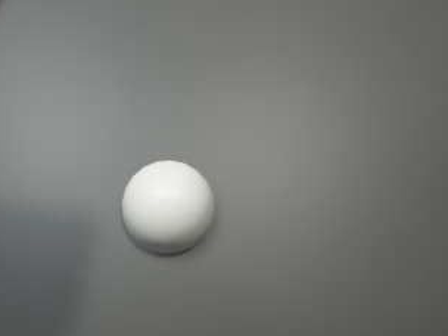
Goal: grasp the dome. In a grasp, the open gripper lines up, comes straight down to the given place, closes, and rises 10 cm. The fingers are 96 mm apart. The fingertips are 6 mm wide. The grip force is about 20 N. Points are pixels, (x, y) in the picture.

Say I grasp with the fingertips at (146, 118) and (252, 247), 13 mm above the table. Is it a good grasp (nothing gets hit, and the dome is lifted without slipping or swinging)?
No.
